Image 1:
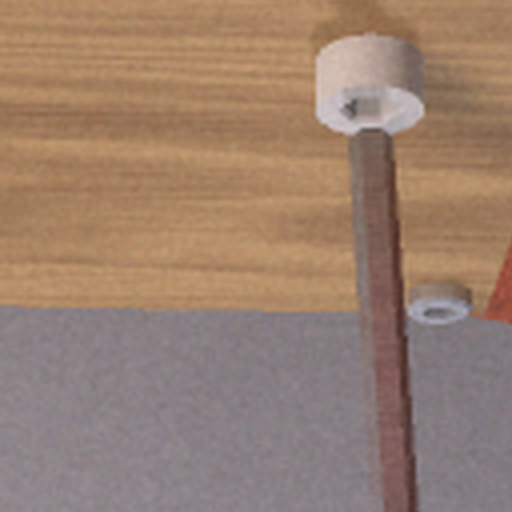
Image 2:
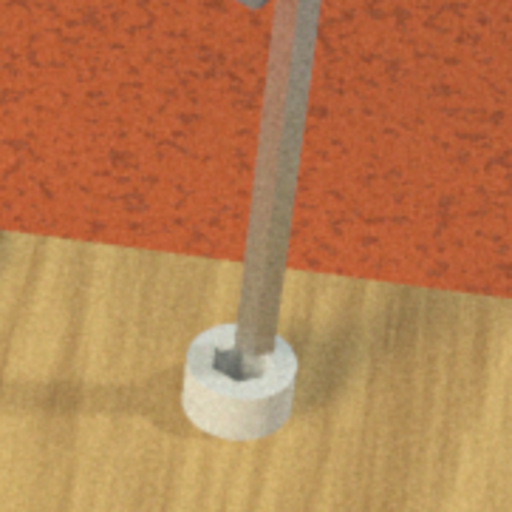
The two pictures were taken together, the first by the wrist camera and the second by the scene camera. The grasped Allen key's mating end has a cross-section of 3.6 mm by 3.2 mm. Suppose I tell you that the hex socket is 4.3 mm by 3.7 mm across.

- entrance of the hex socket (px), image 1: (370, 111)

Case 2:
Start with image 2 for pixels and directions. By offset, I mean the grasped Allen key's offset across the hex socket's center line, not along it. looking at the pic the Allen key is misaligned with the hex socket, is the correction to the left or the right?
to the left

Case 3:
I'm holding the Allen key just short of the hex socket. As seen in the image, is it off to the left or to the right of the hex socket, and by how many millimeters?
To the right, 0.8 mm
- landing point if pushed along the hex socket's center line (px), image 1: (370, 116)
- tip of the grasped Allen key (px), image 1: (370, 136)
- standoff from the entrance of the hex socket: 1.8 mm
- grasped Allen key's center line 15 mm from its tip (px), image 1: (381, 312)
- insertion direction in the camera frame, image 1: [0.01, -0.95, 0.30]
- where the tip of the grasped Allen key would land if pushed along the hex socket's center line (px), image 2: (252, 361)
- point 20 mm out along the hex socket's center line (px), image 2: (266, 161)
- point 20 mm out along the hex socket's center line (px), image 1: (372, 347)
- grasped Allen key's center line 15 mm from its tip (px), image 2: (274, 190)

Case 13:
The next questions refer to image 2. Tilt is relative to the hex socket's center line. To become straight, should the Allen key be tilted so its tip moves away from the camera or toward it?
It should be tilted so its tip moves away from the camera.
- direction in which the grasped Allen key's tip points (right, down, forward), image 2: [-0.04, 0.73, 0.69]
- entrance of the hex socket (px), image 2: (241, 360)

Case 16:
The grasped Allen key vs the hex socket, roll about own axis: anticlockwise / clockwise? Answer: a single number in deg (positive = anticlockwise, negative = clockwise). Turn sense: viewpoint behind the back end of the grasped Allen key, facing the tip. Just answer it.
+1
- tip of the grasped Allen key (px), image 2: (254, 345)
